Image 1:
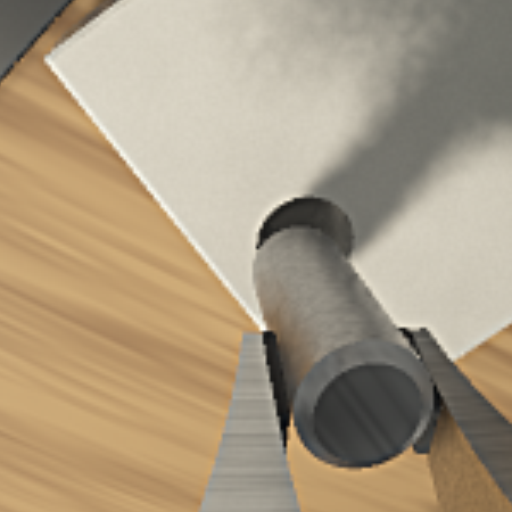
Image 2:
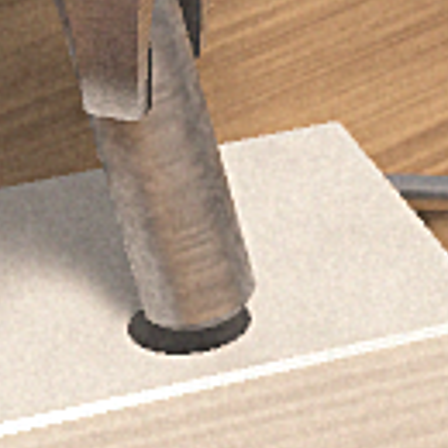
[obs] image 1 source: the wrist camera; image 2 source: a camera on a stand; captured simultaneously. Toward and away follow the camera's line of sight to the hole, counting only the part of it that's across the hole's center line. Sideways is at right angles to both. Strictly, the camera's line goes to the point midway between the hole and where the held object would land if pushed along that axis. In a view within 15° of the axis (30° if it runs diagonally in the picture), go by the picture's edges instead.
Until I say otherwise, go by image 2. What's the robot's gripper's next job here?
Swing the held rod's rear end 9° right and 4° to the near side, pivoting on its tip. Move the held rod 2.3 mm left and 3.3 mm to the far side. Then push it straight in.
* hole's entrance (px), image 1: [305, 242]
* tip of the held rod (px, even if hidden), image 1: [296, 268]
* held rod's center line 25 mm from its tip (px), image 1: [319, 314]
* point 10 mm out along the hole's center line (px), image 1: [314, 266]
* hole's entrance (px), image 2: [189, 323]
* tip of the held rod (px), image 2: [203, 309]
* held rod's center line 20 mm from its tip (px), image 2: [169, 188]
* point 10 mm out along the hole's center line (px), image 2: [183, 263]
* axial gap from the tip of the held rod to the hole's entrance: 3.9 mm
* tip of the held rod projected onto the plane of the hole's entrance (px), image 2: [206, 332]
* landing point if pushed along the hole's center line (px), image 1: [293, 259]
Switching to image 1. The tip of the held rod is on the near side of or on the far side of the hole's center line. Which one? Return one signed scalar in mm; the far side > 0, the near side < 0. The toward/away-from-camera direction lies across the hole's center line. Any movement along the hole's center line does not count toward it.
2.5
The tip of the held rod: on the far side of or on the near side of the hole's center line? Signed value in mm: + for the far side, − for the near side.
2.5
